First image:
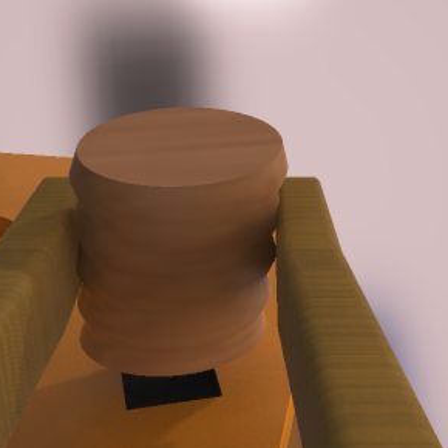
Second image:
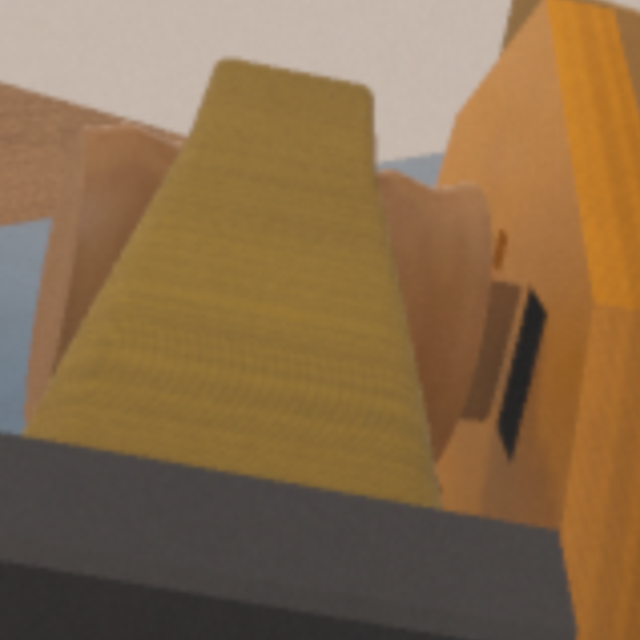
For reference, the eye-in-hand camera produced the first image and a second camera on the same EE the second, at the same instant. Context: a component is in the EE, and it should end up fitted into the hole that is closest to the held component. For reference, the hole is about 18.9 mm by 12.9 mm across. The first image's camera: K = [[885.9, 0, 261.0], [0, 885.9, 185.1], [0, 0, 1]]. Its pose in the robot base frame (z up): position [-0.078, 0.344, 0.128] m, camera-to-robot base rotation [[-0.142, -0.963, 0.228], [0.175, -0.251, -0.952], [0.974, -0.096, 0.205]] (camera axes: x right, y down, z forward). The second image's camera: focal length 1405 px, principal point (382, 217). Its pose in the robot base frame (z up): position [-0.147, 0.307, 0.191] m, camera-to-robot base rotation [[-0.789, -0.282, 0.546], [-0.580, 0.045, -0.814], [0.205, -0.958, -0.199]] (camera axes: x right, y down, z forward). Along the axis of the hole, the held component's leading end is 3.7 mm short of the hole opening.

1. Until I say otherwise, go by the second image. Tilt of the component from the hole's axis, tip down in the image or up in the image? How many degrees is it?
3 degrees up
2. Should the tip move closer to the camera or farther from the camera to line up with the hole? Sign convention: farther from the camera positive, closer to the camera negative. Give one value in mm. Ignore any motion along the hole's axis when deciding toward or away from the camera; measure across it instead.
-5.3
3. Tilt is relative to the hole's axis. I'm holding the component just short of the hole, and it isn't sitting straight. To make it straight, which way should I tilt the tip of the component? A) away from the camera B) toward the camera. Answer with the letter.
B
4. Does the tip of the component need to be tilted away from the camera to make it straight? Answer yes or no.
no
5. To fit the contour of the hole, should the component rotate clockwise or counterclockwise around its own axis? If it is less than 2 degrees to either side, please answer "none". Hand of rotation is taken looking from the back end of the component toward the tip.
none
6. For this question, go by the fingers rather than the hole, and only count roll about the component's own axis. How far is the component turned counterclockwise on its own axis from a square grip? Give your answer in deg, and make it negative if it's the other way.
13
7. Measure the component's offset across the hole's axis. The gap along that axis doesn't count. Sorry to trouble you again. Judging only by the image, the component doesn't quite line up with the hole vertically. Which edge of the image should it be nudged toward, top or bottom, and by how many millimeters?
Bottom, 3.3 mm
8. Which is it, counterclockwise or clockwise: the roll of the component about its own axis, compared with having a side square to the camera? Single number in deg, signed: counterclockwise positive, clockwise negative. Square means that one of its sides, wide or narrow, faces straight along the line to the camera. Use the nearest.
-16
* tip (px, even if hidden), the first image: (174, 349)
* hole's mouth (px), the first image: (170, 382)
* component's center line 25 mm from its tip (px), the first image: (177, 264)
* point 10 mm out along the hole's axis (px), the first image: (168, 341)
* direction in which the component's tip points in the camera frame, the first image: [-0.09, 0.76, 0.64]
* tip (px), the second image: (487, 339)
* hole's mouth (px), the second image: (520, 372)
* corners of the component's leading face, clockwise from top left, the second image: (486, 262), (522, 288), (488, 418), (455, 386)
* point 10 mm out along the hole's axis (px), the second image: (439, 357)
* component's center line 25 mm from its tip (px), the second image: (297, 313)
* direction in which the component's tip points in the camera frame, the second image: [0.92, 0.15, 0.36]
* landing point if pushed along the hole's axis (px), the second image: (516, 344)
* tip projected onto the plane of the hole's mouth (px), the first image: (174, 363)
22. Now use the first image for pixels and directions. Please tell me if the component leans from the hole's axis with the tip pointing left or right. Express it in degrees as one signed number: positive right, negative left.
-3
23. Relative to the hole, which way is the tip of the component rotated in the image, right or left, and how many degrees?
Left, 3 degrees
